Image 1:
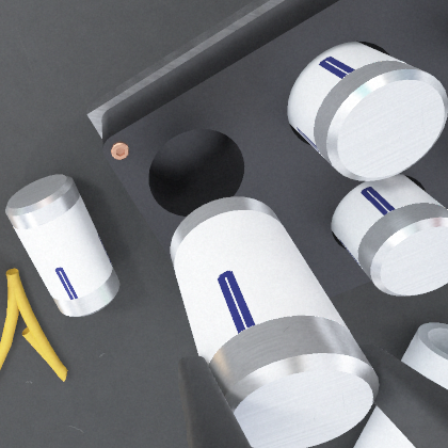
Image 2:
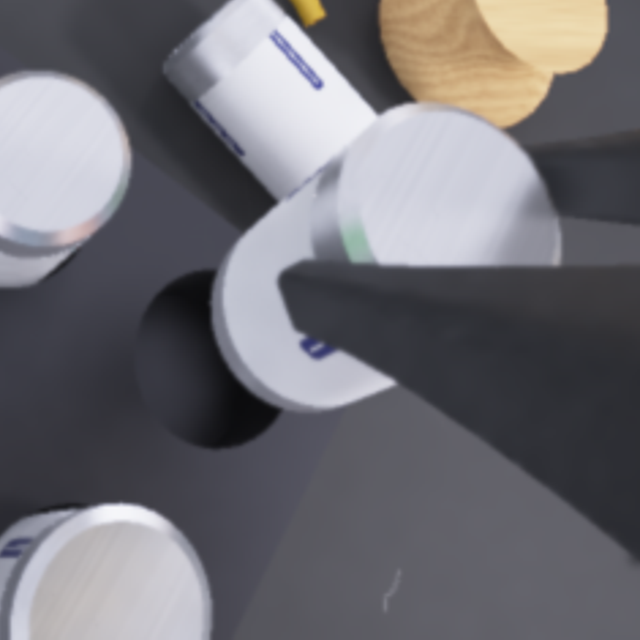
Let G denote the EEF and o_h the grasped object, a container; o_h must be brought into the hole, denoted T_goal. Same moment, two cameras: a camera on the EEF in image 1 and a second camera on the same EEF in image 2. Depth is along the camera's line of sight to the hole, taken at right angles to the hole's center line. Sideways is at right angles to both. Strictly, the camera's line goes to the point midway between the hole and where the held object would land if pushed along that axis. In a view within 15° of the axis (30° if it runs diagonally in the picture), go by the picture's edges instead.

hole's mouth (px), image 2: [216, 356]
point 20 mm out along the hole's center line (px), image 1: [207, 203]

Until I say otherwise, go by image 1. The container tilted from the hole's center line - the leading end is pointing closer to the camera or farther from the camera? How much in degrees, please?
closer, 5°
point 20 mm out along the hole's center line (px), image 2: [257, 339]
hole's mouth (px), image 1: [196, 175]
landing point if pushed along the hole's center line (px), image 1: [197, 178]

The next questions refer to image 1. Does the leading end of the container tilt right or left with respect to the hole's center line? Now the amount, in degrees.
left, 1°

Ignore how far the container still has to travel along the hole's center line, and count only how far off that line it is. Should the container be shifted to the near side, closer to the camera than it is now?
Yes

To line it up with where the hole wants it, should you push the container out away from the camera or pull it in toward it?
Pull in
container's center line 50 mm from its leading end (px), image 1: [289, 389]
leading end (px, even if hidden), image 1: [222, 239]
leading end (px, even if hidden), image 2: [297, 314]
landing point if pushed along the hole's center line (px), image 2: [211, 351]

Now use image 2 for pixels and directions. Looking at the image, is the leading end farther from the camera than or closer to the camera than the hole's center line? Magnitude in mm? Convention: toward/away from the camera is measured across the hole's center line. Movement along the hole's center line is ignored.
closer, 0.7 mm

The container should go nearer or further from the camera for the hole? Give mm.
Further, 0.7 mm.
